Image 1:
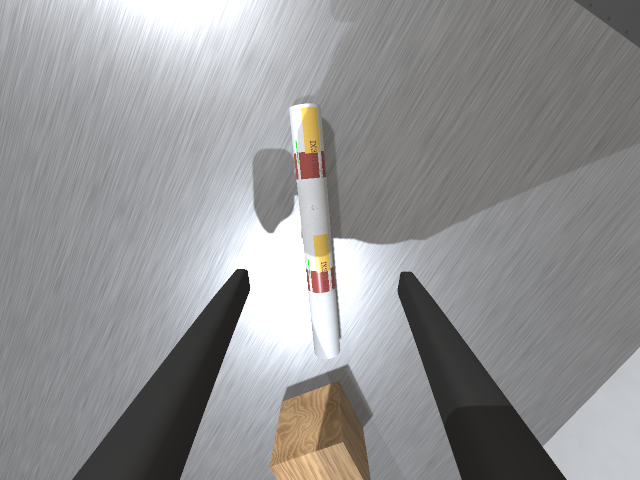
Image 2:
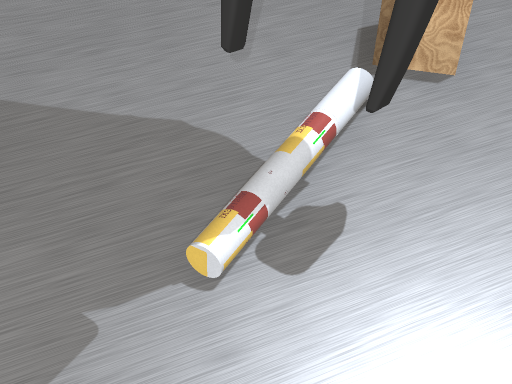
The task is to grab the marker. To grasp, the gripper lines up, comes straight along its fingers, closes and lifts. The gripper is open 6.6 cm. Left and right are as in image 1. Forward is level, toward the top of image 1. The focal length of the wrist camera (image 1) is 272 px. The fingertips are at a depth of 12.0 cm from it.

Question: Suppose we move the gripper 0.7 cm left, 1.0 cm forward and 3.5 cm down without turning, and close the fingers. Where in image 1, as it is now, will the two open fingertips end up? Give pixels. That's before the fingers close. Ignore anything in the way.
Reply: (252, 238) and (371, 239)

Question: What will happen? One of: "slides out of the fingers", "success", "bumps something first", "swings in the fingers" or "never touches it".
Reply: success

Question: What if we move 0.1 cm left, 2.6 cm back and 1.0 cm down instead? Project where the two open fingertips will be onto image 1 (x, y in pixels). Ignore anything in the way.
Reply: (256, 321) and (388, 323)

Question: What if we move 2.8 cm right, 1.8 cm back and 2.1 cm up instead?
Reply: (310, 344) and (485, 347)

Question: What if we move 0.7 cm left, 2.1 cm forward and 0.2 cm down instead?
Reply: (230, 232) and (384, 234)

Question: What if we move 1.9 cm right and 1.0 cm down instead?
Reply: (295, 271) and (434, 273)

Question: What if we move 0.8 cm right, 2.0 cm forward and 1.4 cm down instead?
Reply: (272, 229) and (412, 231)
